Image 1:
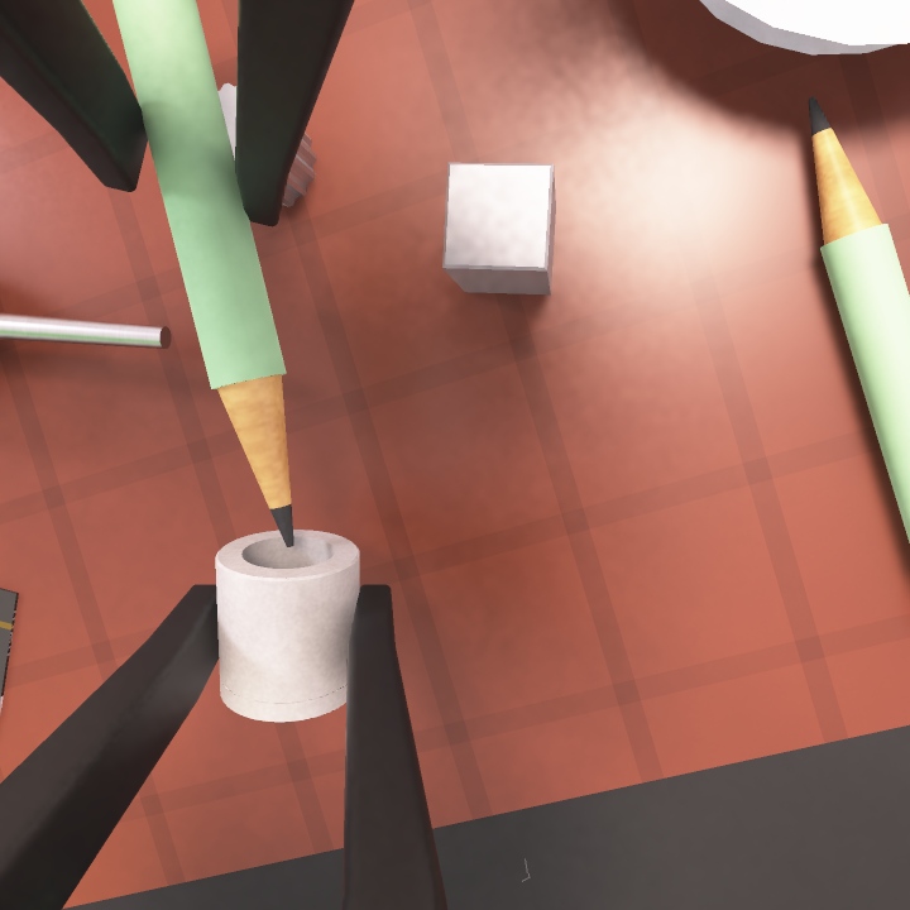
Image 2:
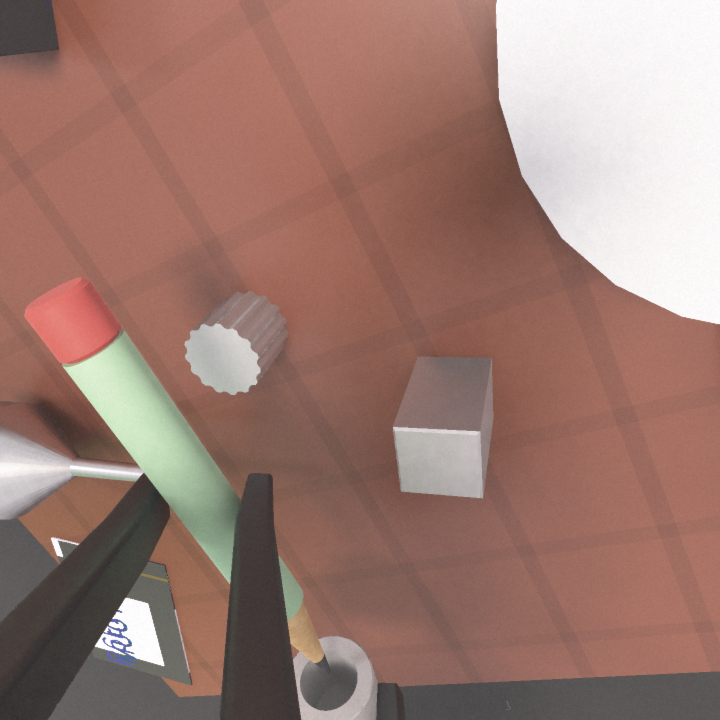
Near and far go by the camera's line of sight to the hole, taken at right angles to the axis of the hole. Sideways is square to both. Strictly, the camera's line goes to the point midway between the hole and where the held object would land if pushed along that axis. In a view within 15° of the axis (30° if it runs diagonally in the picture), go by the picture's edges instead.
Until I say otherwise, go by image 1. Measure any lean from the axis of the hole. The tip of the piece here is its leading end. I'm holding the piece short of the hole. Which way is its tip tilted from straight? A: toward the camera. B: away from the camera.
A
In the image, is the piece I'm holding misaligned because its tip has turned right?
Yes
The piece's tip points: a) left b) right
b
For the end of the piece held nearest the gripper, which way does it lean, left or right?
left
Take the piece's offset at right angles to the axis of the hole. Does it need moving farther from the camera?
No.
